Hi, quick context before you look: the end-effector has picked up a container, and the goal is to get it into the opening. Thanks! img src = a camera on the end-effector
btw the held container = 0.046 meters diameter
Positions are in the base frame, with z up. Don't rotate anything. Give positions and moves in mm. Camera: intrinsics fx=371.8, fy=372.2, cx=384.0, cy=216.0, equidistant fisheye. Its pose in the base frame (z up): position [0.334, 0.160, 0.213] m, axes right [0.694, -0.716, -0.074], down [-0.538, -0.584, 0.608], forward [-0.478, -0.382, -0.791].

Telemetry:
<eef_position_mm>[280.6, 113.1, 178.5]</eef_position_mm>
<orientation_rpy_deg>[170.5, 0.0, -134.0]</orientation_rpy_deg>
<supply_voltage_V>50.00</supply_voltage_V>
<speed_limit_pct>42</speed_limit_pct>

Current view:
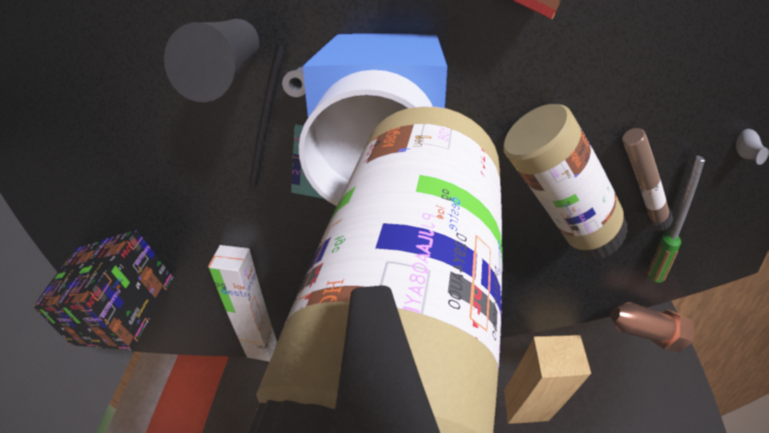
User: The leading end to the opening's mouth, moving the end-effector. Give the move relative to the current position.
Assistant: [-16.1, 15.0, -4.9]

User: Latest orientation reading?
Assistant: [170.5, 0.0, -134.0]
